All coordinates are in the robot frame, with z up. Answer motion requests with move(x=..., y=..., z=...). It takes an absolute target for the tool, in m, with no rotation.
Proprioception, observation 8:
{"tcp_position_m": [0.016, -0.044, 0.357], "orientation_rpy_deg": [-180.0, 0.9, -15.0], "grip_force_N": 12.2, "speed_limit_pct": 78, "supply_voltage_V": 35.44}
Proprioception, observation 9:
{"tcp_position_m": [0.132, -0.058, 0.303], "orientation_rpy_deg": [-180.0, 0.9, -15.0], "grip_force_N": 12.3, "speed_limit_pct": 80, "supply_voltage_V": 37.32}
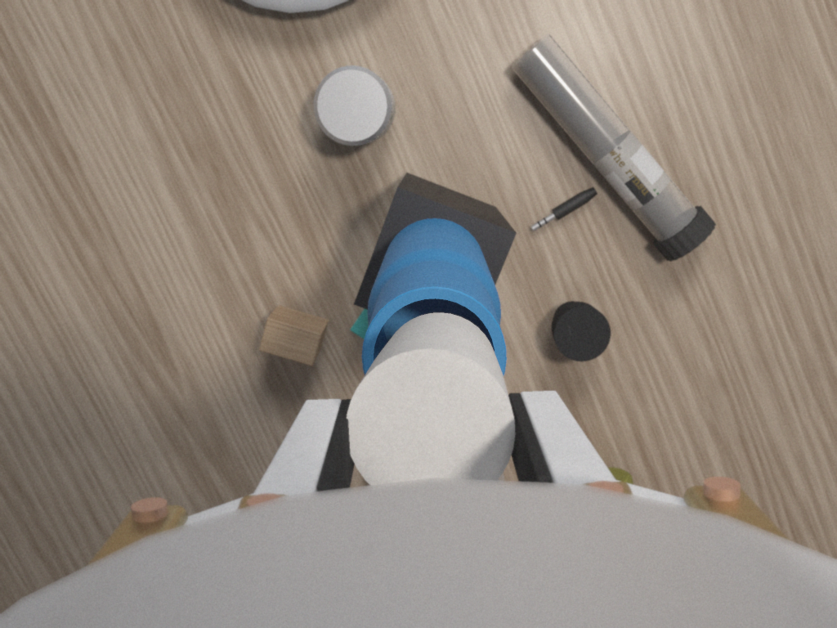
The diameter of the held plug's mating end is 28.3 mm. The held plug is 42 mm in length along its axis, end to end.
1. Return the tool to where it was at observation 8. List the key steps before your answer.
Now at [0.132, -0.058, 0.303]
Move by [-0.116, 0.014, 0.054]
x: 0.132 - 0.116 = 0.016
y: -0.058 + 0.014 = -0.044
z: 0.303 + 0.054 = 0.357
Answer: move(x=0.016, y=-0.044, z=0.357)
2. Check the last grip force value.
12.3 N
